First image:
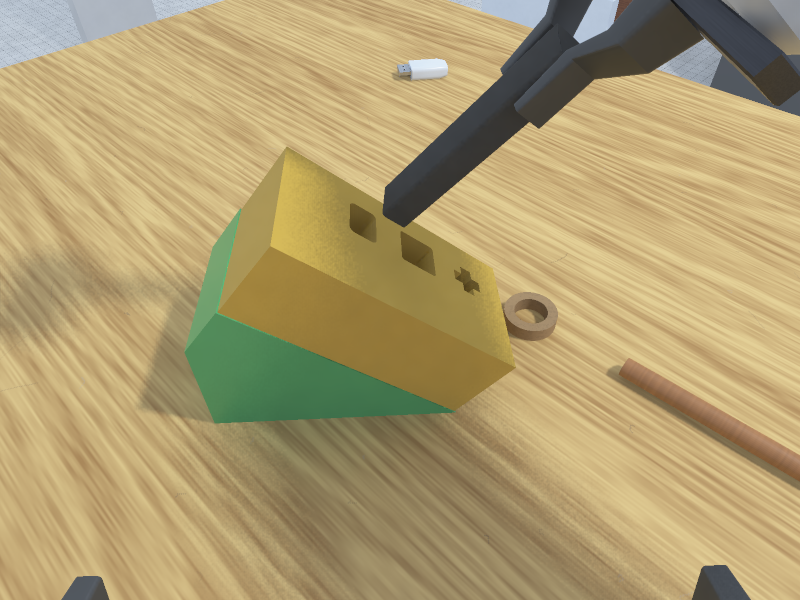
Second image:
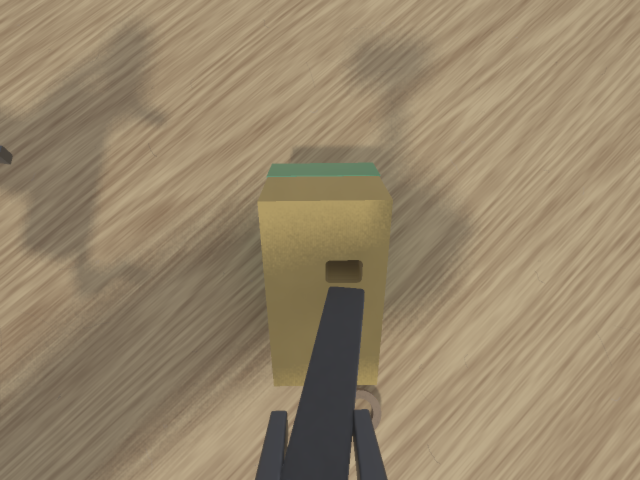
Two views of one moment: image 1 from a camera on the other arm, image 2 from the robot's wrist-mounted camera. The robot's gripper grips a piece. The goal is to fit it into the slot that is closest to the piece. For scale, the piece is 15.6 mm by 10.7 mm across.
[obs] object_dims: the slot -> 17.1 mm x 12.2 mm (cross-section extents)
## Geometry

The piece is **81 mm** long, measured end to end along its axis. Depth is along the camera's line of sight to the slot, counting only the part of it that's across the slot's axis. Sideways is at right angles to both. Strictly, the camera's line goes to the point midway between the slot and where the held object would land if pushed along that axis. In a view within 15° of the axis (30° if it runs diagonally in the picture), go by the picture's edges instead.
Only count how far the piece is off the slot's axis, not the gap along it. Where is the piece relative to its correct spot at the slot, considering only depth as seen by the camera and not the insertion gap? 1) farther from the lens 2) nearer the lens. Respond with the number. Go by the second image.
1

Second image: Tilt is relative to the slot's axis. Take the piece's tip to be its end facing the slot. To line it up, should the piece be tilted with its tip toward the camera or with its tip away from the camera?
Tilt it 2° with its tip toward the camera.

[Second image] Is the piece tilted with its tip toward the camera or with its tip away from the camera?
It's tilted 2° with its tip away from the camera.

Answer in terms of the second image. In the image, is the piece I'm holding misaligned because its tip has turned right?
Yes

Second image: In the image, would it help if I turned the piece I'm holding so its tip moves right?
No

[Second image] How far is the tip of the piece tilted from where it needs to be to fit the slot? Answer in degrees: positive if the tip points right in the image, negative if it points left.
+10°
